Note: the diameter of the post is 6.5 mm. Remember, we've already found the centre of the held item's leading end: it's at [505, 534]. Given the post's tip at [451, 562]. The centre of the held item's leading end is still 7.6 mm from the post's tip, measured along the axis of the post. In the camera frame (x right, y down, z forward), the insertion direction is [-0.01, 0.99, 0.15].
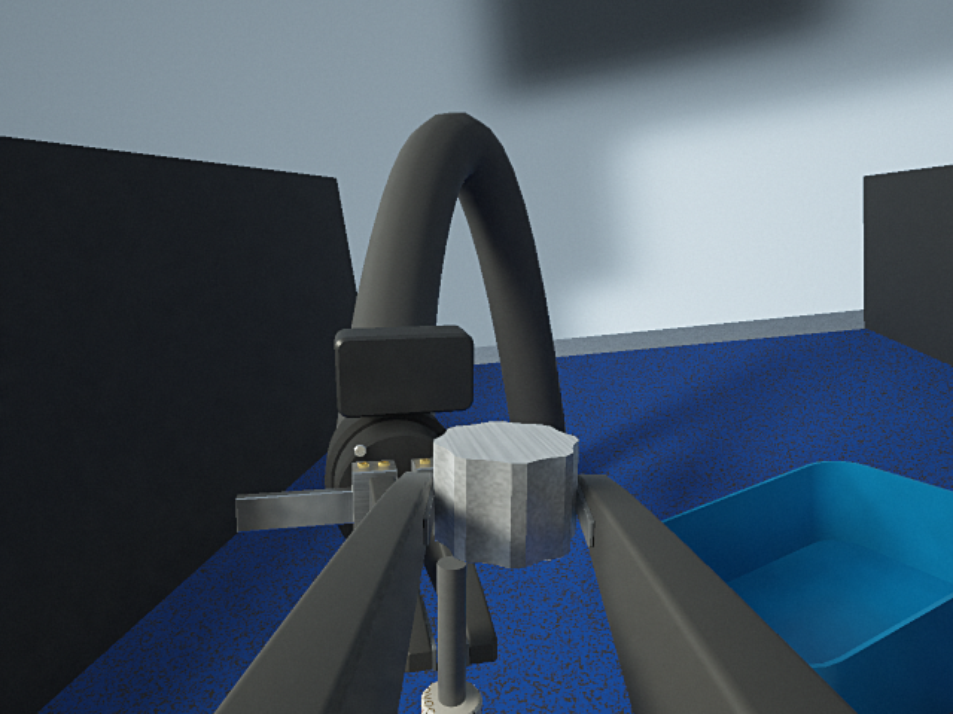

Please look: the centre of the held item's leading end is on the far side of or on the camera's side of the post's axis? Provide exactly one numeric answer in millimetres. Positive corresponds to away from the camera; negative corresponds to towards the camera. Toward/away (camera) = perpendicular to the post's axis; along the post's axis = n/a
-2
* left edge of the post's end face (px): [437, 562]
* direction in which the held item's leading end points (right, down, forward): [-0.01, 0.99, 0.15]
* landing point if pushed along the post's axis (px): [504, 567]
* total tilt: 0°
